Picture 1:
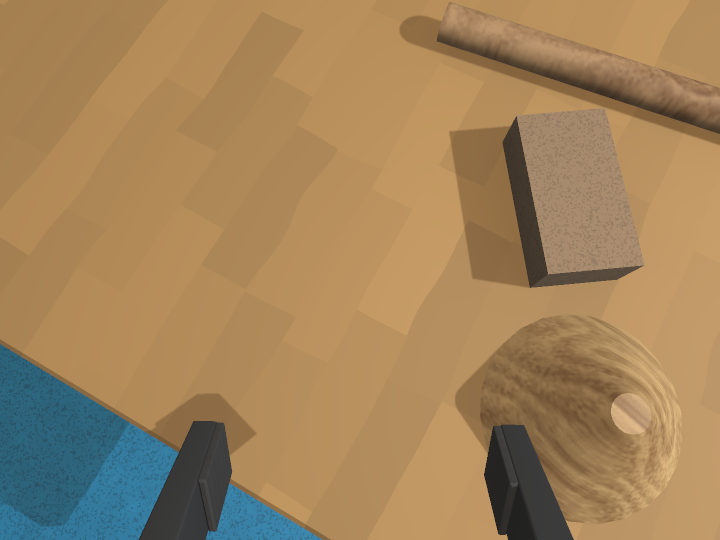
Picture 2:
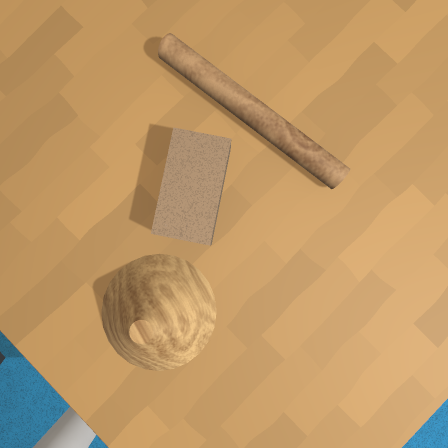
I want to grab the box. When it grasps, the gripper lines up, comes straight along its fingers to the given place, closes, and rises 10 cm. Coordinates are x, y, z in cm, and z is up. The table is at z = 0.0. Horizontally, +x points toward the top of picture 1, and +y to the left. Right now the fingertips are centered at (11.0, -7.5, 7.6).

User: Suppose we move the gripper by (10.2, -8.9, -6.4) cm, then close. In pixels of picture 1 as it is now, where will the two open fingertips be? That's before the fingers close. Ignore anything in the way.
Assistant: (486, 187) and (642, 189)

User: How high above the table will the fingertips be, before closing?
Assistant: 1.2 cm

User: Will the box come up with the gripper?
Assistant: Yes.

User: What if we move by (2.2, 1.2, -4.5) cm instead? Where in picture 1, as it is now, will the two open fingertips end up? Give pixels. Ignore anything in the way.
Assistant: (230, 375) and (419, 377)

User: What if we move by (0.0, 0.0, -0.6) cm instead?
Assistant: (233, 445) and (482, 448)
